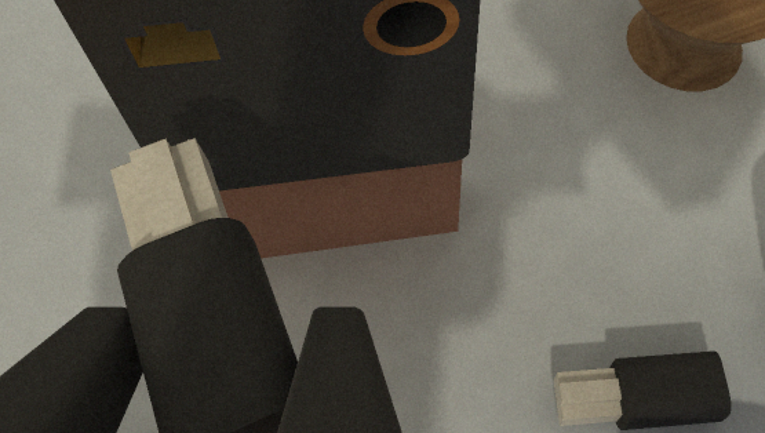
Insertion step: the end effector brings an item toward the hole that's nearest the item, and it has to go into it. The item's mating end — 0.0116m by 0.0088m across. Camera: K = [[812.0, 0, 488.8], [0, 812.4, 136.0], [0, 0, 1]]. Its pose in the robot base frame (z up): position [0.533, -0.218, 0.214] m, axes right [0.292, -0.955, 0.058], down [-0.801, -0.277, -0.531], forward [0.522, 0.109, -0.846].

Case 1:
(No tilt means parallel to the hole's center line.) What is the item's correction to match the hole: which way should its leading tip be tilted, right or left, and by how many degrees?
Right, 15 degrees
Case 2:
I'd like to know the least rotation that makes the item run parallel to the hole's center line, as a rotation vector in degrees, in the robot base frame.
[0, 0, -15]
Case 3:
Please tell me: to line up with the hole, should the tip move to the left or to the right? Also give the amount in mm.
Right, 1 mm
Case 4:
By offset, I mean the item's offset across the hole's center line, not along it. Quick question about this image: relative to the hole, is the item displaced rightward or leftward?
It's displaced leftward.
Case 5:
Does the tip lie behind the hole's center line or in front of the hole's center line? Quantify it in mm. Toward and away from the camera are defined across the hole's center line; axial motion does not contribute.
Behind, 2 mm
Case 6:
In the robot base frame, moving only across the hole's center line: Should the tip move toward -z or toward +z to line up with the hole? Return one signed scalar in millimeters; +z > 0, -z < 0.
1
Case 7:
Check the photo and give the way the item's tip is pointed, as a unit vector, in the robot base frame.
[0.74, 0.68, 0.00]
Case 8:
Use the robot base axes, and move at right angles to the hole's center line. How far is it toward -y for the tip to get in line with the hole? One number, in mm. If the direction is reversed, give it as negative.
1
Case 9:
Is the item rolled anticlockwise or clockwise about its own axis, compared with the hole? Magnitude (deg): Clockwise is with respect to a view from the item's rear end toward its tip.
Anticlockwise, 3°
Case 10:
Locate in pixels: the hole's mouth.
(174, 48)
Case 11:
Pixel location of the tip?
(160, 164)
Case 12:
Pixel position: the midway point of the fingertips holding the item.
(230, 333)
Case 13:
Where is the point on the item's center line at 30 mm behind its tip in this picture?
(220, 356)
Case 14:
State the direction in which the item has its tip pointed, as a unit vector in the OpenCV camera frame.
[-0.43, -0.77, 0.46]
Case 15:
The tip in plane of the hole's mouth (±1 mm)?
No
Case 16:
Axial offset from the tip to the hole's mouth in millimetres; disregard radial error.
19 mm
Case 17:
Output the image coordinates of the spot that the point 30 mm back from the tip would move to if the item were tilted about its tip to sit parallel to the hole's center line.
(152, 376)
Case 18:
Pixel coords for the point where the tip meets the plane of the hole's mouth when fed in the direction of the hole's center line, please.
(165, 54)
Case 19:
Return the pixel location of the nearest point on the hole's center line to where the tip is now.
(170, 158)
